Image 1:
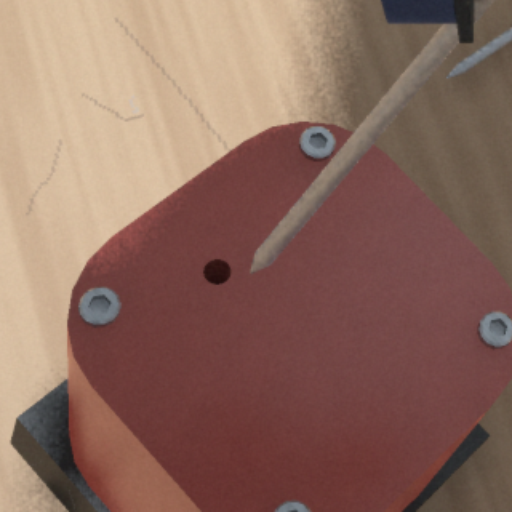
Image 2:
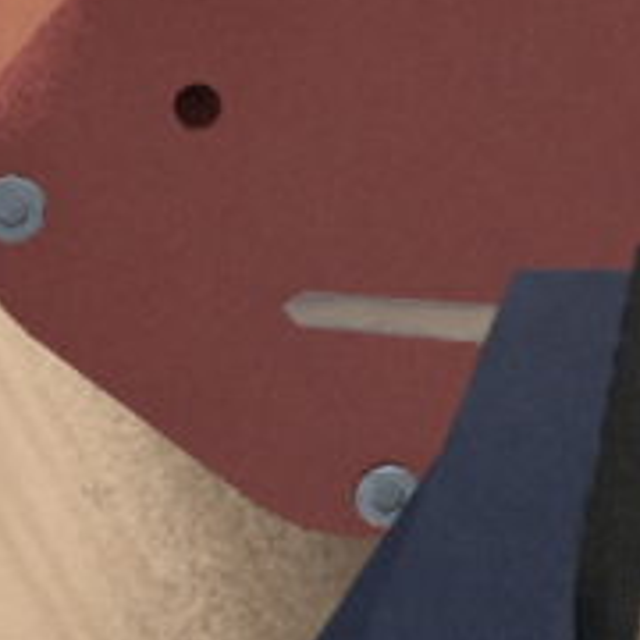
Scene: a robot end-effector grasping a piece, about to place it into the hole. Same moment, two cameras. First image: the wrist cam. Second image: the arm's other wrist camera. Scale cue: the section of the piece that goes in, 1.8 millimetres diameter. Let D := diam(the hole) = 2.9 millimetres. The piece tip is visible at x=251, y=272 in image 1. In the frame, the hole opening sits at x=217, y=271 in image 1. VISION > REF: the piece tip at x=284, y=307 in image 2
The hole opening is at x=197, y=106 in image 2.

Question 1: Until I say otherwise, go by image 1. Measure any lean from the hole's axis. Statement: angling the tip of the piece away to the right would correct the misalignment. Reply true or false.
true
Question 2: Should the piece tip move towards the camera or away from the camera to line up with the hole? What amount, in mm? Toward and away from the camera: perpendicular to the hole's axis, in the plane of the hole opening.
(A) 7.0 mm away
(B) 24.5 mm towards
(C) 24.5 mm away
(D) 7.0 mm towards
A
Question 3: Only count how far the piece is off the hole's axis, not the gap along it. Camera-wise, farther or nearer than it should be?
Nearer
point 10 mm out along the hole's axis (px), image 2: x=214, y=143
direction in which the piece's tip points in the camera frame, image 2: [-0.55, -0.01, 0.83]
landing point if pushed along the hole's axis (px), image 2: x=246, y=222
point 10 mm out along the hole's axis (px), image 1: x=225, y=234
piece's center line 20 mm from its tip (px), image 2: x=450, y=320
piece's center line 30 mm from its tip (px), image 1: x=407, y=85
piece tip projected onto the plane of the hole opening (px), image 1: x=232, y=340
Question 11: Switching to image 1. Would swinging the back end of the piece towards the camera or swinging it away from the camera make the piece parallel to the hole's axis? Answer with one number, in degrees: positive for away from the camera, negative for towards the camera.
-14
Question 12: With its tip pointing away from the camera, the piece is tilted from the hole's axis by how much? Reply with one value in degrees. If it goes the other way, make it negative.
-14
